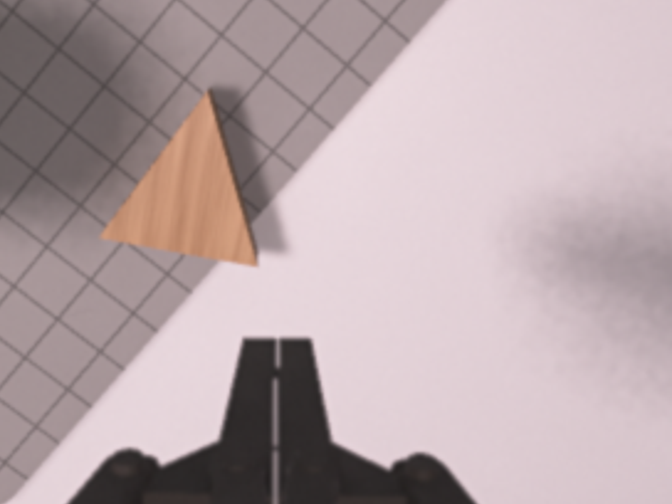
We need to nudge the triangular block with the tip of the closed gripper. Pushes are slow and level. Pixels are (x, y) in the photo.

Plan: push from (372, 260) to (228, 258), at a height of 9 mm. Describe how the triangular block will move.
It slides, and turns clockwise by about 25° (seen from above).
